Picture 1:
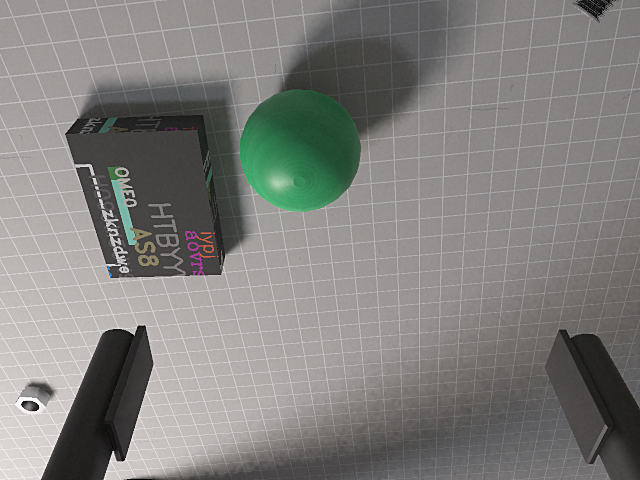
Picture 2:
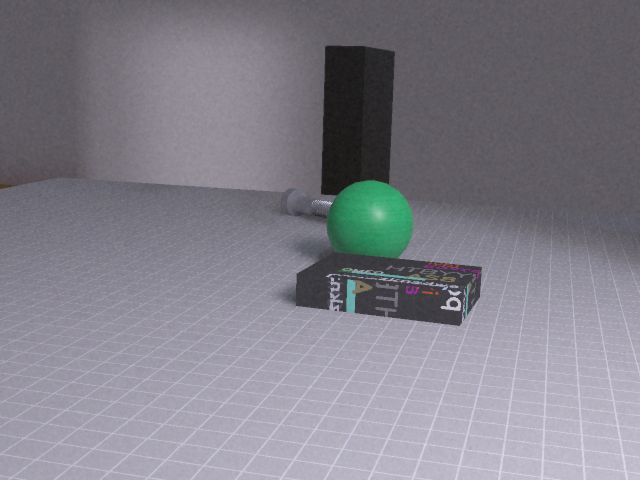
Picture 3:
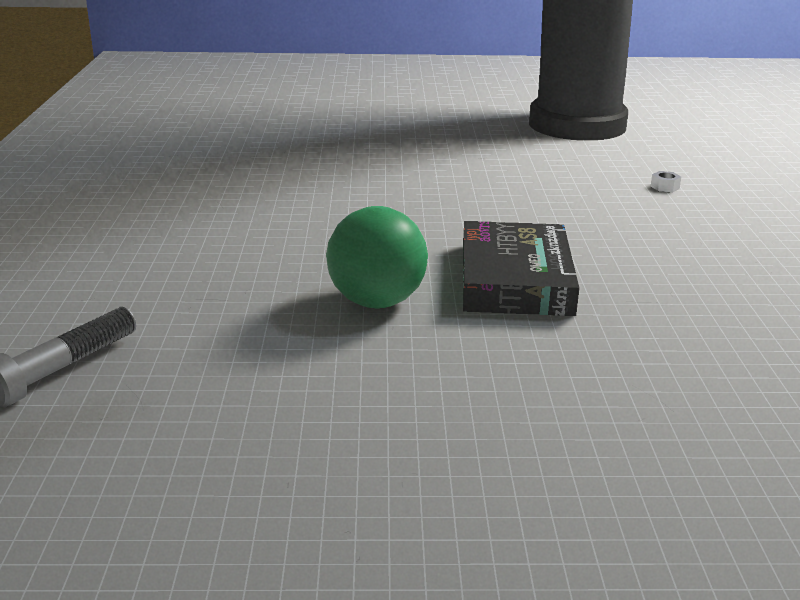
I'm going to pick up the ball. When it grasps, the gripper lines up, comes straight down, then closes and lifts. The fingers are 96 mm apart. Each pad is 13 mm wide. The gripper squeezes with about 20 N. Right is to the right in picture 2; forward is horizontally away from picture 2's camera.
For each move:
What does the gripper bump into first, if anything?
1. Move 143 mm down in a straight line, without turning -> Nothing
